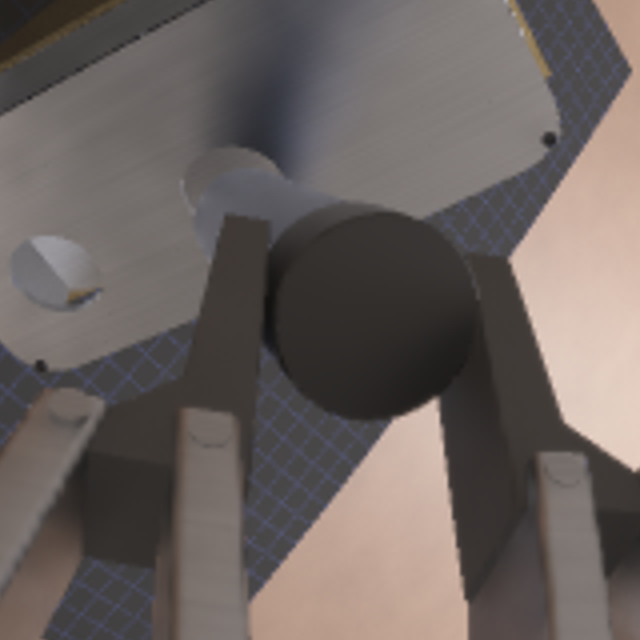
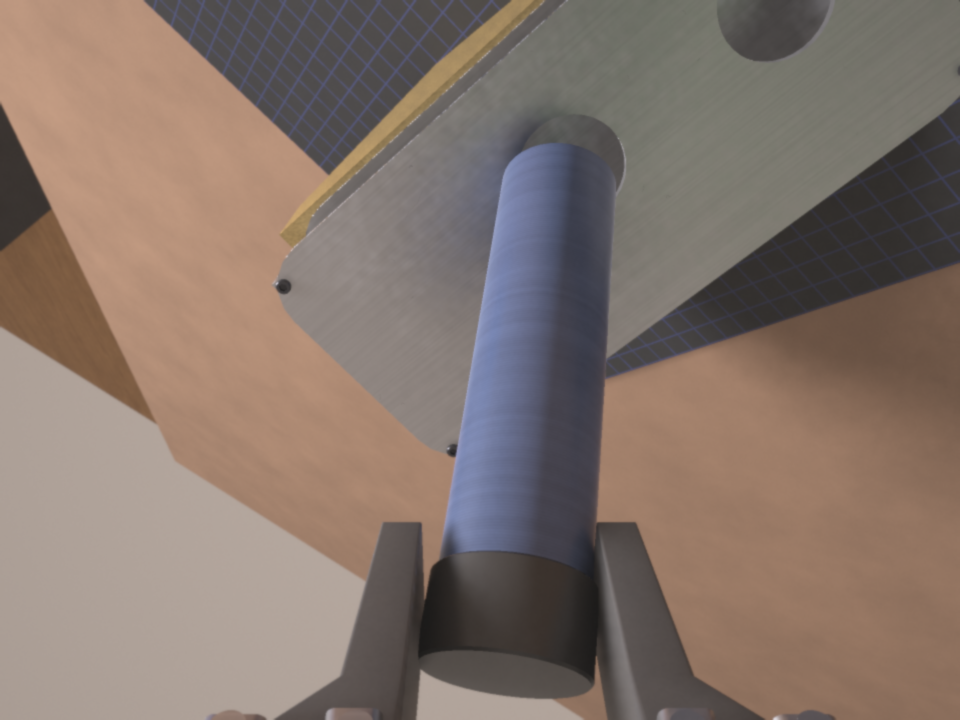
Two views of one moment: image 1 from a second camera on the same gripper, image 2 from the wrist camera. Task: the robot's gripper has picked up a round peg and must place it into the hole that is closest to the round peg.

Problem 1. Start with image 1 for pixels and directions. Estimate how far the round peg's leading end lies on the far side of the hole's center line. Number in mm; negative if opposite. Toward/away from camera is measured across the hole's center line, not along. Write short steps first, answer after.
Image 1: tip at [247, 221], hole at [234, 191]
Image 2: tip at [559, 181], hole at [572, 169]
Let g be the gap along the axis, d the offset away from image 1's camera, and s the offset to the right in image 1
s ≈ 4.1 mm
In image 1 it looks 6.8 mm out along the axis: 0.55 g + 0.83 d - 0.01 s = 6.8
In image 2 it looks 1.2 mm out along the axis: 0.25 g - 0.9 d - 0.37 s = 1.2
Solving: g = 12.0 mm, d = 0.3 mm
Answer: 0.3
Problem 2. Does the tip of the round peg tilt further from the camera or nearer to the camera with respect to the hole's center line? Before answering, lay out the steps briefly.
Tip at [247, 221]
50 mm back along its center line: [287, 251]
If it were straight, that would be at [232, 360]
The difference has a component of 92.3 px nearer to the camera
At about 3.81 px/mm, that's 92.3 / 3.81 = 24.2 mm
Its back end leans asin(24.2 / 50) = 29° that way, so its tip points further from the camera
Answer: Further
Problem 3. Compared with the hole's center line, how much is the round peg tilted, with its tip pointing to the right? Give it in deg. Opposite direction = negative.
-9
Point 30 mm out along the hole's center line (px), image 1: [224, 262]
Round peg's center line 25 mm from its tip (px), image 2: [550, 261]
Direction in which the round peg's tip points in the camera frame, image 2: [0.13, -0.82, 0.55]
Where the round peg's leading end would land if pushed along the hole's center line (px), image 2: [555, 169]
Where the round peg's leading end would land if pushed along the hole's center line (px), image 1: [250, 194]
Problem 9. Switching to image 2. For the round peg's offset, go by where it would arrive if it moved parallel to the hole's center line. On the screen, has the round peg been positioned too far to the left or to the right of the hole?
It has been positioned too far to the left.
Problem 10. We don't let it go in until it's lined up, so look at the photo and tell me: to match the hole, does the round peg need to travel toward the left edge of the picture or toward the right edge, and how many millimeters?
Toward the right edge, 4.1 mm
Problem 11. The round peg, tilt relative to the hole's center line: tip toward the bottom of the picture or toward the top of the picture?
Up
